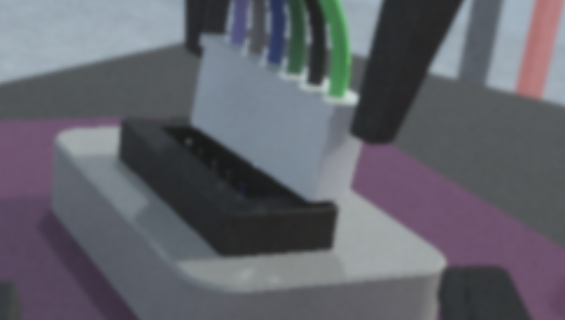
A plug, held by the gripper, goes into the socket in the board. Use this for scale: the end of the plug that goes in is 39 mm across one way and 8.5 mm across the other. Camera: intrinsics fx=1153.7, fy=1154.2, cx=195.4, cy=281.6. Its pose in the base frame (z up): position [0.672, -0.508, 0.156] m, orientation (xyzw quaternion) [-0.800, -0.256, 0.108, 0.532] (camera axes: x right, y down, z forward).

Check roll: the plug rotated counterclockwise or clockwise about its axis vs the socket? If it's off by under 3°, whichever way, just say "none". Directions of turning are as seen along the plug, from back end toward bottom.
counterclockwise
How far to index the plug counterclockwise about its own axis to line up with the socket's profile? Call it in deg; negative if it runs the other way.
-8.5
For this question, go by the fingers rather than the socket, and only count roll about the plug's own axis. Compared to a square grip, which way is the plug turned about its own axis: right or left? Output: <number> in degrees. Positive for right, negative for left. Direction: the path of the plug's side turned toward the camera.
-4.3
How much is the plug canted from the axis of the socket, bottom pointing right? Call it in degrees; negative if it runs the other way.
-4.5
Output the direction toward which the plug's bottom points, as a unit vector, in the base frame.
[-0.07, -0.04, -1.00]
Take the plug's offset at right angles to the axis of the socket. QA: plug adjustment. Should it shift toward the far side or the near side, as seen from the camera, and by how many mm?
Far side, 2.4 mm
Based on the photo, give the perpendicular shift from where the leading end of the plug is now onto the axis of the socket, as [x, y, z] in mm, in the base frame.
[-7.9, -1.4, 0.0]
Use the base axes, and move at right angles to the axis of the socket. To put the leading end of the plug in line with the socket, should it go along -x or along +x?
-x
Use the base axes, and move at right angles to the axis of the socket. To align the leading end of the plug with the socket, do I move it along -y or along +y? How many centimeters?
0.14 cm -y
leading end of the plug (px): [264, 159]
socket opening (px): [221, 159]
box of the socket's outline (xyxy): [158, 125, 294, 199]
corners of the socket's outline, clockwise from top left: [158, 126], [201, 125], [294, 196], [245, 199]
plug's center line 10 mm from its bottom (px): [275, 106]
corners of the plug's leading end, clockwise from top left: [188, 123], [225, 122], [348, 200], [309, 202]
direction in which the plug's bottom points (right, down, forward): [-0.18, 0.89, 0.41]
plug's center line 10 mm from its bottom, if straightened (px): [271, 105]
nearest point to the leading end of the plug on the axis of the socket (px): [222, 150]
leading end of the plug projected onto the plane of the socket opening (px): [262, 168]
